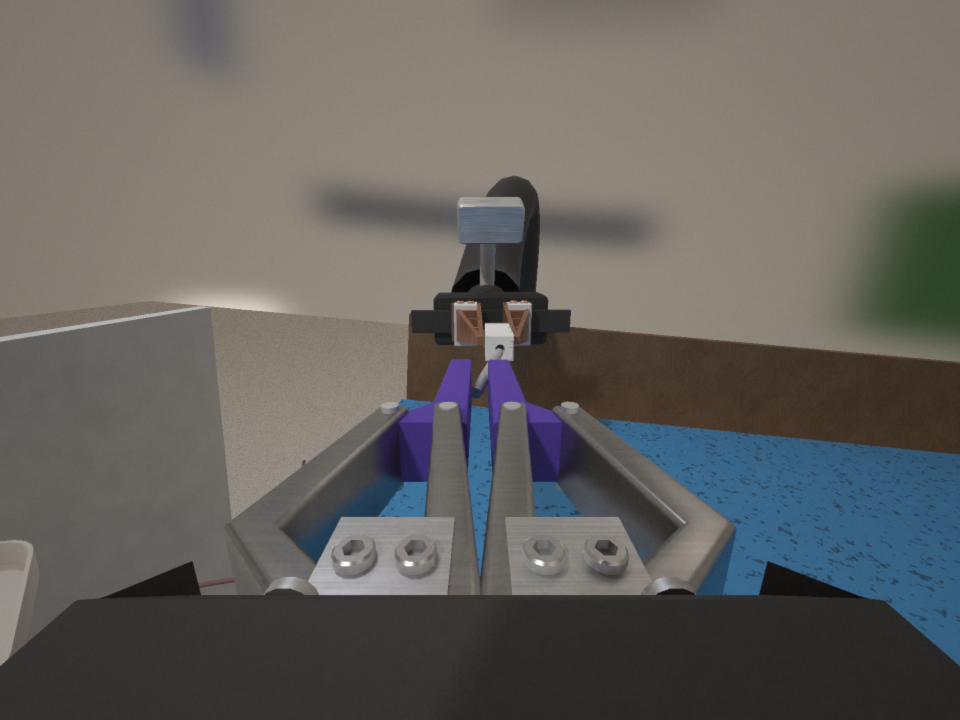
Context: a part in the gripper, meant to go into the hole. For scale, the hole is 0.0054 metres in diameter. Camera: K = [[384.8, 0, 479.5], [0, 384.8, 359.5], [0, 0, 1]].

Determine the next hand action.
Tilt the part's tail end 10 deg to the right, pivoting on its tip. Move the part 1.1 mm to the right and 0.8 mm toward the bottom of the picture. Then push it straight in.

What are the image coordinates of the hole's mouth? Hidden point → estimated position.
(500, 349)

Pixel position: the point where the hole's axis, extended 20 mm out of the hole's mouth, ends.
(502, 358)

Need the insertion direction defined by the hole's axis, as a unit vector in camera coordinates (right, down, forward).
[0.00, -0.25, 0.97]

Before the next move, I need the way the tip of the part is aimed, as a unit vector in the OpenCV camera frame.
[0.18, -0.25, 0.95]

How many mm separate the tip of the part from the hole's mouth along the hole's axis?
Can't tell exactly when looking along the axis: about 0 to 22 mm. A look from the side would help.

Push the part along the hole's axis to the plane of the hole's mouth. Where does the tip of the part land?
(498, 347)
